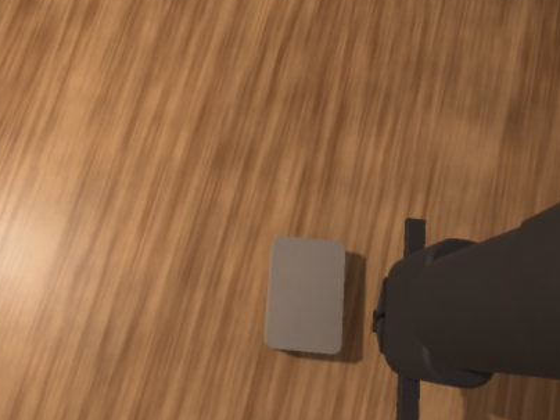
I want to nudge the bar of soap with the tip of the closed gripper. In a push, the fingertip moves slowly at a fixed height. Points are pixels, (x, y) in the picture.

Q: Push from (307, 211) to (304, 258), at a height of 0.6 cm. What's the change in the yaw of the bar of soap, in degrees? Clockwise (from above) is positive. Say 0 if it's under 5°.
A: 0

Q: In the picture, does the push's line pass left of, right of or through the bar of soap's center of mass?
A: Through it
